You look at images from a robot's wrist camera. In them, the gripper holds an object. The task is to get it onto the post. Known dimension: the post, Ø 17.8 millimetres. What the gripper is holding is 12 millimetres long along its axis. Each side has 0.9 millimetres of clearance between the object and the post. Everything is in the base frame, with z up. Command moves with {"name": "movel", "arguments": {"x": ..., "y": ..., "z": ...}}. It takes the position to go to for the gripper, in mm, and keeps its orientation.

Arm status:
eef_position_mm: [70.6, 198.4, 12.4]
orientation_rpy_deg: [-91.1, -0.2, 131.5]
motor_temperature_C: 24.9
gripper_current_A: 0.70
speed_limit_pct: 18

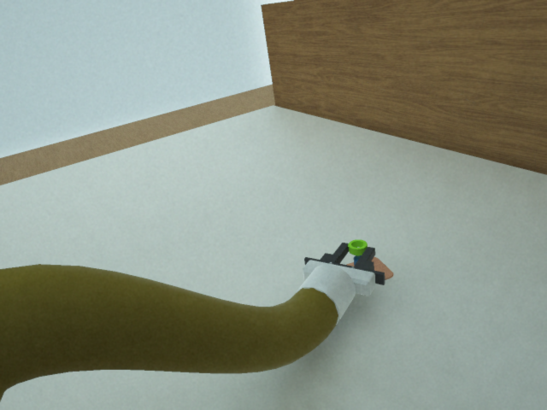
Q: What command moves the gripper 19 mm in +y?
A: {"name": "movel", "arguments": {"x": 70.6, "y": 217.4, "z": 12.4}}
